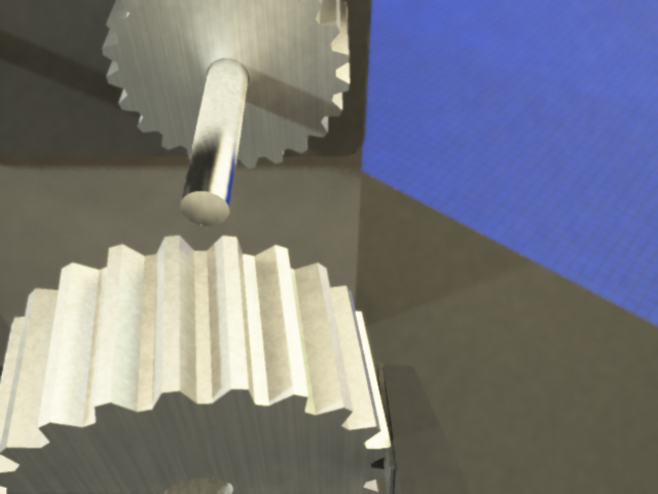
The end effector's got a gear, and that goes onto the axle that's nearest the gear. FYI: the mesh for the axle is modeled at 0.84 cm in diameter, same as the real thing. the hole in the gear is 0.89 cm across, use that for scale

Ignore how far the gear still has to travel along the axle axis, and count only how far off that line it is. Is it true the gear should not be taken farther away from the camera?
Yes
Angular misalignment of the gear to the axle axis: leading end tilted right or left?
left
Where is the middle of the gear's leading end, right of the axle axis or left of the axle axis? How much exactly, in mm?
right, 2.3 mm
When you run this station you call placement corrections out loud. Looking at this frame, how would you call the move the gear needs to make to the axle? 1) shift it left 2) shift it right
1
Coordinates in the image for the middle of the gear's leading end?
(196, 352)
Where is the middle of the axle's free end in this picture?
(204, 209)
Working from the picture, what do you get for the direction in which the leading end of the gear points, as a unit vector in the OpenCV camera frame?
[-0.15, -0.74, 0.66]
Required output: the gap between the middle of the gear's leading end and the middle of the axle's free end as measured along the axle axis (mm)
25.8 mm
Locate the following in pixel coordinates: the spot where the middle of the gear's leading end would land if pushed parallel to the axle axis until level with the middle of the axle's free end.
(215, 228)
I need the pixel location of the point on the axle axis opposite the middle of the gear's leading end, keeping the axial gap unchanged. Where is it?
(182, 333)
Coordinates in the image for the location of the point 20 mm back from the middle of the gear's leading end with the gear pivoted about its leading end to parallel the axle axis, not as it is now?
(175, 481)
